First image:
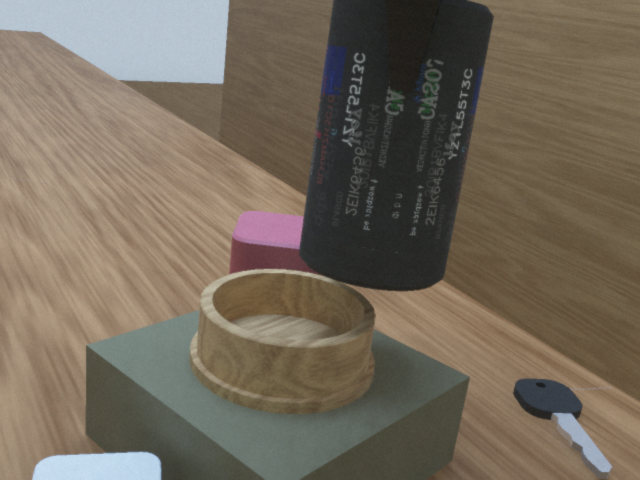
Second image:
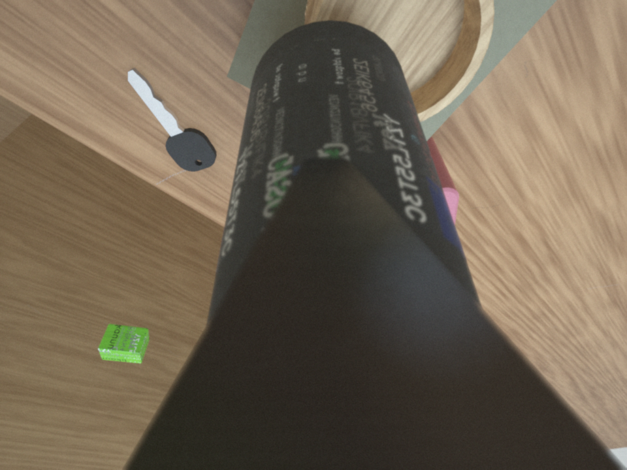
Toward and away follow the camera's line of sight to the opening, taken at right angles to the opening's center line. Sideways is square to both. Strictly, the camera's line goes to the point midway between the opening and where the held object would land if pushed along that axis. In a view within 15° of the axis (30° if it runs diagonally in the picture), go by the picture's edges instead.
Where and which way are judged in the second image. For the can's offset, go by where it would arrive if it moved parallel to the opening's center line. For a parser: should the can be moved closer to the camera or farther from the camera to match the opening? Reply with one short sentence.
It should be moved closer to the camera.
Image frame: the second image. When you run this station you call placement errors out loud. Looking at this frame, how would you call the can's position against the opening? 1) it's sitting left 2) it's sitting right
1
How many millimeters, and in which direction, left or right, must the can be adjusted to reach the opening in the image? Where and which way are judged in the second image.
24 mm, right
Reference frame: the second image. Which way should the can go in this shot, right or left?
It should go right.
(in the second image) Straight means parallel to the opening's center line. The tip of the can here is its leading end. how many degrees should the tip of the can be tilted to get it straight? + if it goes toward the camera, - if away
-5°
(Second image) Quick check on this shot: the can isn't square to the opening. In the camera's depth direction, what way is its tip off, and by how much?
Toward the camera, 5°
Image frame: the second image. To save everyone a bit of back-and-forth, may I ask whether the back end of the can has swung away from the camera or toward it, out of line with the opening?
Away
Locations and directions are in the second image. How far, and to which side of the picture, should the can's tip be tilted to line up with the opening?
2° to the left
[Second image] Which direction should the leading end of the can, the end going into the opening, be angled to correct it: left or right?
left
